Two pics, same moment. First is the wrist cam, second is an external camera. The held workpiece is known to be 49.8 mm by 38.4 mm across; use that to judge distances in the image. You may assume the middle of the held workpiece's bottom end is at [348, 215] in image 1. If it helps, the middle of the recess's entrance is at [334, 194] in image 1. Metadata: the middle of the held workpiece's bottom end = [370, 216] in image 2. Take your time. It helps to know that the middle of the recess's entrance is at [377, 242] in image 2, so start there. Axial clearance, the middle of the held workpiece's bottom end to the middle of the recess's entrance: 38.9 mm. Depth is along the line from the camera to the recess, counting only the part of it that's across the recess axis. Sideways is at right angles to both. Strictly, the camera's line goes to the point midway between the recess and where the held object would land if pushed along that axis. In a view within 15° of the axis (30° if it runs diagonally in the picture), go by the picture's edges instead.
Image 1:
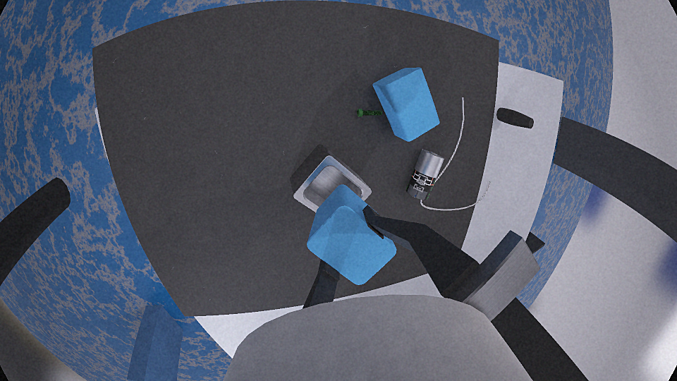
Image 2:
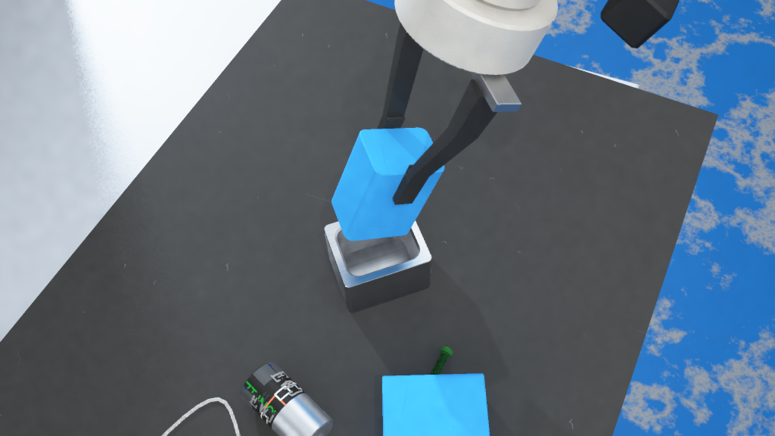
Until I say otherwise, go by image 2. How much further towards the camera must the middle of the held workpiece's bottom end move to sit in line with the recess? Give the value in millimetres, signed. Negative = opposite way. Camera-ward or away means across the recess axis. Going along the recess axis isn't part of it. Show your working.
Image 2: leading end at [370, 216], recess at [377, 242]
Image 1: leading end at [348, 215], recess at [334, 194]
Let g be the gap along the axis, d the offset away from image 2's camera, and s the offset to the right in image 2
s ≈ -3.6 mm
In image 2 it looks 18.6 mm out along the axis: 0.5 g + 0.86 d + 0.01 s = 18.6
In image 1 it looks 1.5 mm across the axis (right is positive): -1.0 d - 0.1 s = 1.5
Solving: g = 39.2 mm, d = -1.1 mm
Final answer: -1.1
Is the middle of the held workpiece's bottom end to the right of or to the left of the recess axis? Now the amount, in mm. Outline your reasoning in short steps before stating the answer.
Leading end at [370, 216], recess at [377, 242]
Gap along the axis ≈ 38.9 mm
Pushed straight in, it lands at [372, 244]
Its miss has a component of 4.8 px to the left
Scale that way ≈ 1.34 px/mm
Offset = 4.8 / 1.34 = 3.6 mm
Final answer: 3.6 mm left
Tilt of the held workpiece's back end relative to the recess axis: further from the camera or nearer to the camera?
Further
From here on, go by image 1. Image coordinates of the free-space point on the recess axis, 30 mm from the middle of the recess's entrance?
[342, 208]
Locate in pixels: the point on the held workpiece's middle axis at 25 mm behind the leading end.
[349, 224]
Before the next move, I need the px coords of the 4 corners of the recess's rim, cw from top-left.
[329, 163], [365, 192], [338, 220], [301, 195]
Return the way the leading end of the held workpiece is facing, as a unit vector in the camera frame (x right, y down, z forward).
[0.00, -0.21, 0.98]
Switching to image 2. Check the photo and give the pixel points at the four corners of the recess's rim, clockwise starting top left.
[333, 230], [401, 209], [421, 255], [351, 277]
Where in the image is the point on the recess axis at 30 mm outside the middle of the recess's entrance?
[375, 221]
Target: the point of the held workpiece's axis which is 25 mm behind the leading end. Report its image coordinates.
[381, 194]
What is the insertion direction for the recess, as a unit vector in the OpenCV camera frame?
[0.03, 0.53, 0.85]
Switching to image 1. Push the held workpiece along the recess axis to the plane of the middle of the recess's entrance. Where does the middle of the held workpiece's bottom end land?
[337, 195]
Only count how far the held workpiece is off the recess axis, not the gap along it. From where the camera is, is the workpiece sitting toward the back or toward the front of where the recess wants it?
back
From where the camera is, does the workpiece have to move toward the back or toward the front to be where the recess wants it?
front
